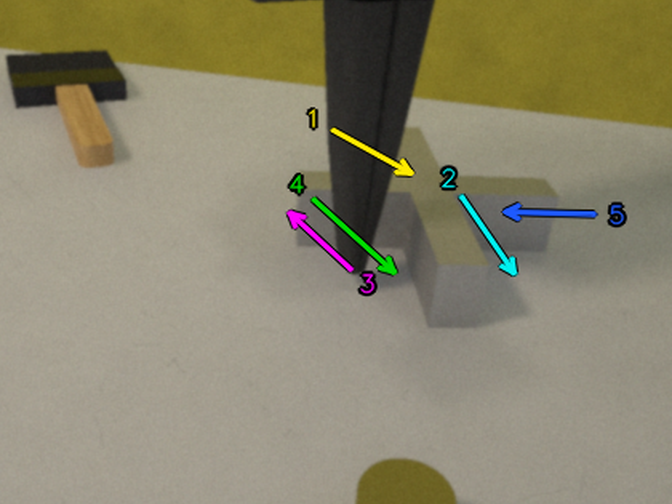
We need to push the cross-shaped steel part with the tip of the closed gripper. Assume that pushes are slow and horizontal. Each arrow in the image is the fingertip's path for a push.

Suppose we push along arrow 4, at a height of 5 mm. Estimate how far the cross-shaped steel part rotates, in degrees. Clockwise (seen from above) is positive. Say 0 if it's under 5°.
-45
